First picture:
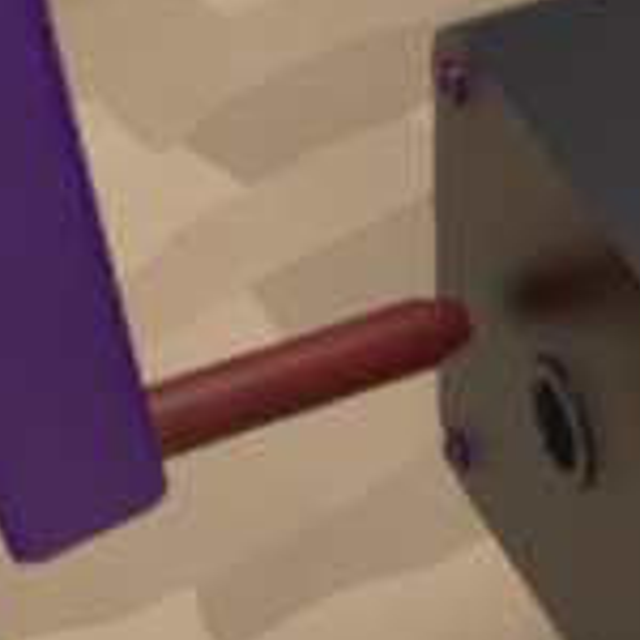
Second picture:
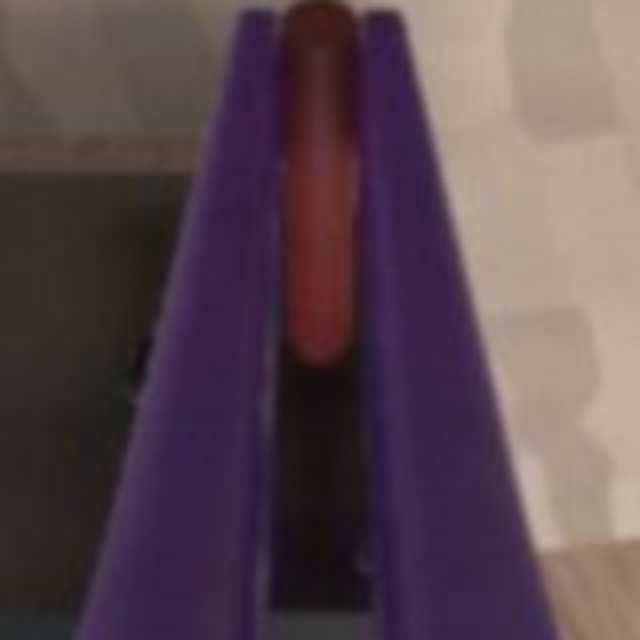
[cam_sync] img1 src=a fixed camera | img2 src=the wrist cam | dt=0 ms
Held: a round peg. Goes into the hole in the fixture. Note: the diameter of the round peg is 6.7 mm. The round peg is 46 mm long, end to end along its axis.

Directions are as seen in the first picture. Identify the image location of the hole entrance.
[553, 425]
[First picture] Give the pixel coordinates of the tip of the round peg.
[463, 319]
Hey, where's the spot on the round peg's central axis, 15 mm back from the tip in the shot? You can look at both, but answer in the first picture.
[307, 372]
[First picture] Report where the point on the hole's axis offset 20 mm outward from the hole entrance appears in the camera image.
[340, 499]
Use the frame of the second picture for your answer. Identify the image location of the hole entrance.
[172, 357]
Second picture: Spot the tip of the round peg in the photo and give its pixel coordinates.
[319, 349]
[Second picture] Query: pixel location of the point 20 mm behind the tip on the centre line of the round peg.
[319, 225]
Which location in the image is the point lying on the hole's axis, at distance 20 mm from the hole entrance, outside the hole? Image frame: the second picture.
[158, 234]
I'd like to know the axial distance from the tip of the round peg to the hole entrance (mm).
1
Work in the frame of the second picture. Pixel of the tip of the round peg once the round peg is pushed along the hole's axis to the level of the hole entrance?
[319, 356]
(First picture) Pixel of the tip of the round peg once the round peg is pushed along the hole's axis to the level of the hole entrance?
[476, 315]
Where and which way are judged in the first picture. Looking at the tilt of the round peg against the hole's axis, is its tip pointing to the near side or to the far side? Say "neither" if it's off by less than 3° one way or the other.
neither
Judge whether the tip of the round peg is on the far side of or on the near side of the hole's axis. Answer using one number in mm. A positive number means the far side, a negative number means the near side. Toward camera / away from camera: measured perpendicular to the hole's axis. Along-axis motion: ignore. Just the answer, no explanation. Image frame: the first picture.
11
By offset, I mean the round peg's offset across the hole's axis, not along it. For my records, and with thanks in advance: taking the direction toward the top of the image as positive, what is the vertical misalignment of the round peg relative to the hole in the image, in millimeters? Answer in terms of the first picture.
+11 mm
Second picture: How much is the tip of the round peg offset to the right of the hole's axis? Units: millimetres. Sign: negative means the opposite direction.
16
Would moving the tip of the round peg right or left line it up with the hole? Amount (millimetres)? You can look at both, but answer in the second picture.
16 mm left
